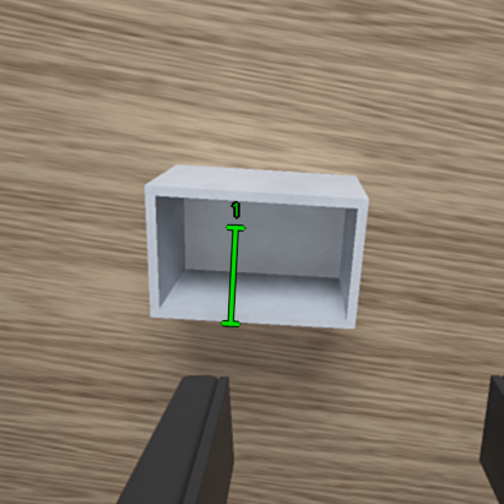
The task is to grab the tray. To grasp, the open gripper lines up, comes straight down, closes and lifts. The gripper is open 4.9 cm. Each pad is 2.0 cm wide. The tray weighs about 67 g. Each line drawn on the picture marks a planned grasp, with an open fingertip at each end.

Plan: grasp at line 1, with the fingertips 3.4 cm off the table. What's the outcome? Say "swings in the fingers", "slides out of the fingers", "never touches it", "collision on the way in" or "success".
success
